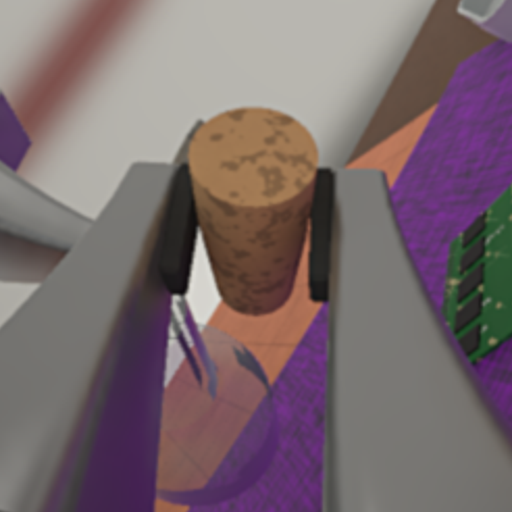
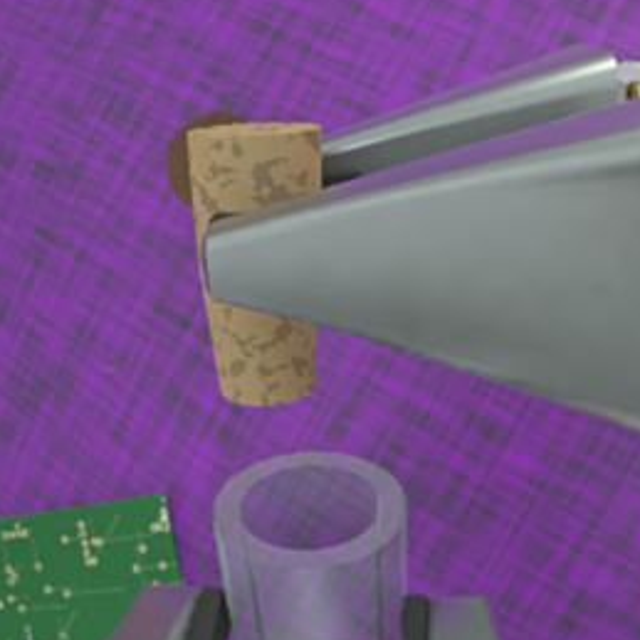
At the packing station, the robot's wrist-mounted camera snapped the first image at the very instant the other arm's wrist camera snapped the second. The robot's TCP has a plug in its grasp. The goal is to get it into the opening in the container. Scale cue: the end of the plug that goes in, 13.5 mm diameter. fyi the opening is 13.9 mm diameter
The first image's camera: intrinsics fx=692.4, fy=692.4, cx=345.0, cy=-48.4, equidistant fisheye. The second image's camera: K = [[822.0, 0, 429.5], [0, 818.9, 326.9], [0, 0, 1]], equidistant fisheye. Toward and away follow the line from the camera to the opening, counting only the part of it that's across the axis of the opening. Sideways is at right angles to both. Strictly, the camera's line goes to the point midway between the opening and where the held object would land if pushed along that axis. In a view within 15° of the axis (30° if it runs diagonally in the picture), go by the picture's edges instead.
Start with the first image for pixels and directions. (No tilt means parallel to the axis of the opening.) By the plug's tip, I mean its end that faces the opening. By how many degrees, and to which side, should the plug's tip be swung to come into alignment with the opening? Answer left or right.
5 degrees, right

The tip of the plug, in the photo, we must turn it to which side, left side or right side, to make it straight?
right

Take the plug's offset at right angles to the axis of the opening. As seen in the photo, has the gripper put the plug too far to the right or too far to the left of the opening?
It has put it too far to the right.

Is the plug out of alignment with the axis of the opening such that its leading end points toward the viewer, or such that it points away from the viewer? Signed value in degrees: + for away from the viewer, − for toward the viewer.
2

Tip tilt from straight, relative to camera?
2° away from the camera.
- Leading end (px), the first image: [254, 282]
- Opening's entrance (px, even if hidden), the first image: [122, 309]
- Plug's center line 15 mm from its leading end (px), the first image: [253, 226]
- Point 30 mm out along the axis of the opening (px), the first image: [61, 188]
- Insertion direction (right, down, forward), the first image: [0.00, 0.83, 0.56]
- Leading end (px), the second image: [268, 386]
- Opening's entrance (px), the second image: [309, 505]
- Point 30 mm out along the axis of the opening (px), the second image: [290, 206]
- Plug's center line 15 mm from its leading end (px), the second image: [260, 261]
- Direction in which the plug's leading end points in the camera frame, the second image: [0.00, 0.94, 0.33]
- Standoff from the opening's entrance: 2.9 mm
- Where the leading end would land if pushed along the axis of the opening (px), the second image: [270, 407]
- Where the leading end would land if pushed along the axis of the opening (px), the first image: [256, 291]
